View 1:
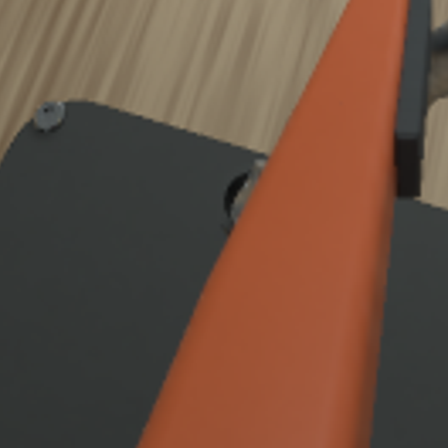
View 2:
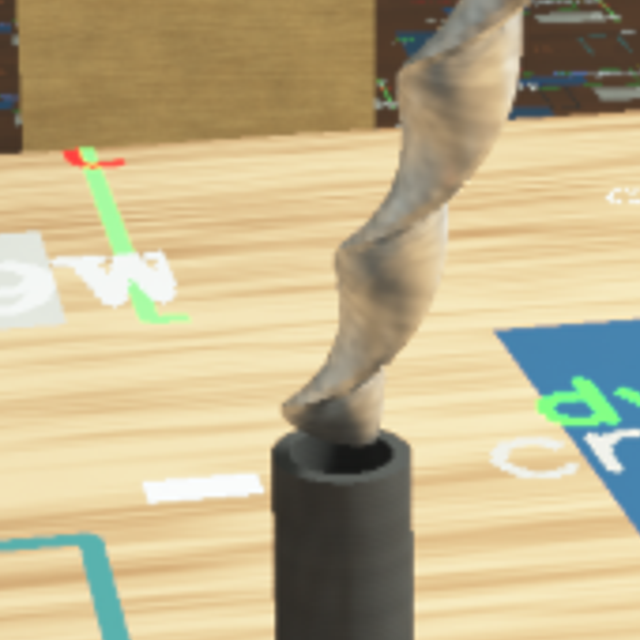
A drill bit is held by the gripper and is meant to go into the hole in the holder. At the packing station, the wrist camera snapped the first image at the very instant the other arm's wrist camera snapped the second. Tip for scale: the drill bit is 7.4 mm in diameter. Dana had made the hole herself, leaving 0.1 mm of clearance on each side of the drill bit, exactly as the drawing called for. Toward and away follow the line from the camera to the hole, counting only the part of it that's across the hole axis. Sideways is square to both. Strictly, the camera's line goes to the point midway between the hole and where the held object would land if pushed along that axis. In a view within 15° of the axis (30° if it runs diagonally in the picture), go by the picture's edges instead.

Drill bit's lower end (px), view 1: (247, 199)
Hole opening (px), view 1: (249, 198)
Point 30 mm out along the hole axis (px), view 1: (215, 122)
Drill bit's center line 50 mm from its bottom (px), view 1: (427, 73)
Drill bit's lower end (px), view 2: (328, 422)
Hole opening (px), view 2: (341, 452)
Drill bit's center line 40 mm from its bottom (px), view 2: (467, 56)
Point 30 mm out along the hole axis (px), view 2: (335, 56)
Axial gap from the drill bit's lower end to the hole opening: 2.6 mm
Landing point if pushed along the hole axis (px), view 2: (329, 455)
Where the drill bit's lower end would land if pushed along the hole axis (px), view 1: (250, 205)
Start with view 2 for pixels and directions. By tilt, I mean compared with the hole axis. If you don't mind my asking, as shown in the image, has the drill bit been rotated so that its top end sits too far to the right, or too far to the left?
Its top end sits 13° too far to the right.
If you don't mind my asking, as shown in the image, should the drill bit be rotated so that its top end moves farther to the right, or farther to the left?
Its top end should move 13° farther to the left.
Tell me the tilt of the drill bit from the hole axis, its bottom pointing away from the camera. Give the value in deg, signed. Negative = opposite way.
31
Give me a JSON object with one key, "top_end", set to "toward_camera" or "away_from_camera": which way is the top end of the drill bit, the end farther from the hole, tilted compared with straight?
{"top_end": "toward_camera"}
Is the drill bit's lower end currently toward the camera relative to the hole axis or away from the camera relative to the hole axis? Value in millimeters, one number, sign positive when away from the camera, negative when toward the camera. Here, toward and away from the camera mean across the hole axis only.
-0.5
